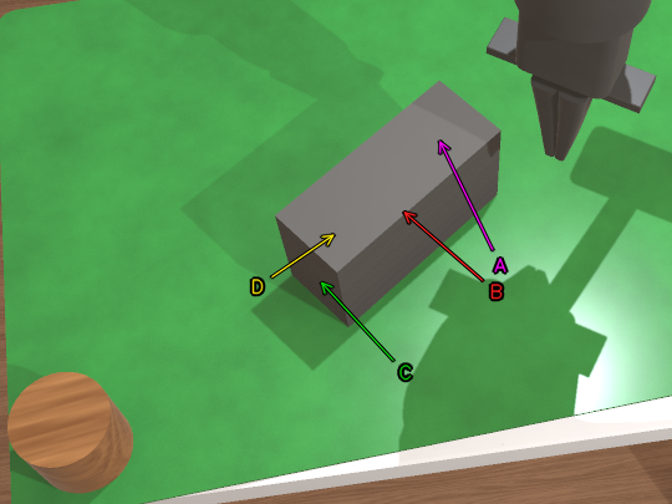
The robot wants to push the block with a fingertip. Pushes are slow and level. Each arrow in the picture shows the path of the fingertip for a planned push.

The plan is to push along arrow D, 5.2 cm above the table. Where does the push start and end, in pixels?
From (271, 277) to (333, 235)

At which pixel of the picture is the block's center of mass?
(393, 204)

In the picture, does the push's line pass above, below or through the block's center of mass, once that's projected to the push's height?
Through it

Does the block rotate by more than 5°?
No.
